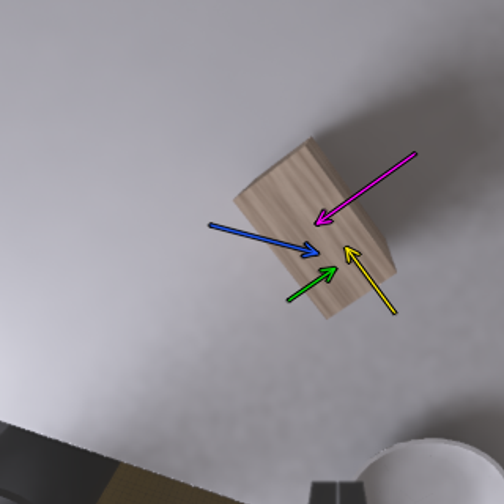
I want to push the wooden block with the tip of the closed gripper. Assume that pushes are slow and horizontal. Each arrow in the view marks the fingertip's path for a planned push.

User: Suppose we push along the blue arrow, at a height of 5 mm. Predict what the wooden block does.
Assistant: It slides, and turns counterclockwise by about 30° (seen from above).
